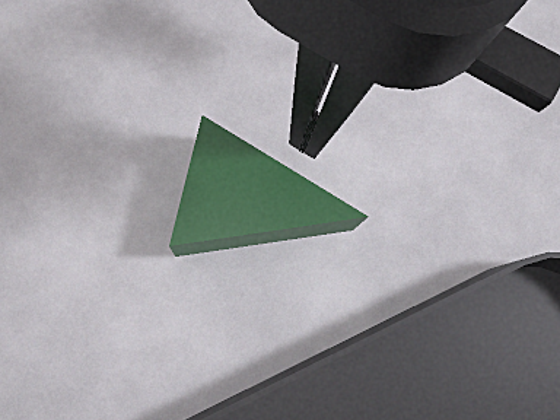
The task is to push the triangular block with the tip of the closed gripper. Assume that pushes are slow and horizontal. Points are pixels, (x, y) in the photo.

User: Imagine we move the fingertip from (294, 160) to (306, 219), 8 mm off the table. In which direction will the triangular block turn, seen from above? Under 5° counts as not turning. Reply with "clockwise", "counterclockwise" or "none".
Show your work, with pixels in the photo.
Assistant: In the photo, it goes mostly down.
The center of mass is at (245, 199). Projected to the push's height, it's at (244, 203).
The push's line passes right of the center of mass.
Pushing down, right of the center of mass, turns it clockwise.
Answer: clockwise
